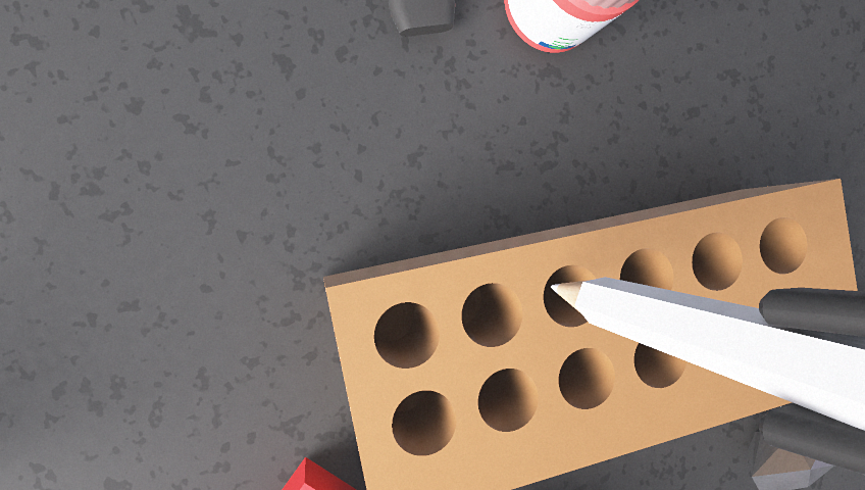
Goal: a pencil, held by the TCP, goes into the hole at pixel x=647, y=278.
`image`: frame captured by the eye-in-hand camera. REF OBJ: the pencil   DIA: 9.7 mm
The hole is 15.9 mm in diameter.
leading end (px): [553, 286]
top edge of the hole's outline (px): [651, 248]
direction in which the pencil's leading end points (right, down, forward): [-0.19, -0.05, 0.98]
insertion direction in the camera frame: [-0.21, -0.01, 0.98]
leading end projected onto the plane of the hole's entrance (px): [540, 284]
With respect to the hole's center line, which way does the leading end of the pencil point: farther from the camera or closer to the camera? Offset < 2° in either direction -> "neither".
neither
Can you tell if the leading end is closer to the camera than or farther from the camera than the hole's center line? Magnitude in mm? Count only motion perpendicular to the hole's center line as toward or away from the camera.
closer, 29.7 mm
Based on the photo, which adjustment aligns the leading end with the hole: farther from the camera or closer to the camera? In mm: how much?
farther, 29.7 mm
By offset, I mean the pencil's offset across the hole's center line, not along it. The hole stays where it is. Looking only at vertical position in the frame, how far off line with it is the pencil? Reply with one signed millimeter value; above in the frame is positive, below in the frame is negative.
-5.7 mm
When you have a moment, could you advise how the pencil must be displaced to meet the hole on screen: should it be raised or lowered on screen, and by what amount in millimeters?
Raised, 5.7 mm
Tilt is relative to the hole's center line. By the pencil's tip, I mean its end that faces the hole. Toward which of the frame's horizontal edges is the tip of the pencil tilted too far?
Toward the top edge
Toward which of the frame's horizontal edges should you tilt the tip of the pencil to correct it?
Toward the bottom edge
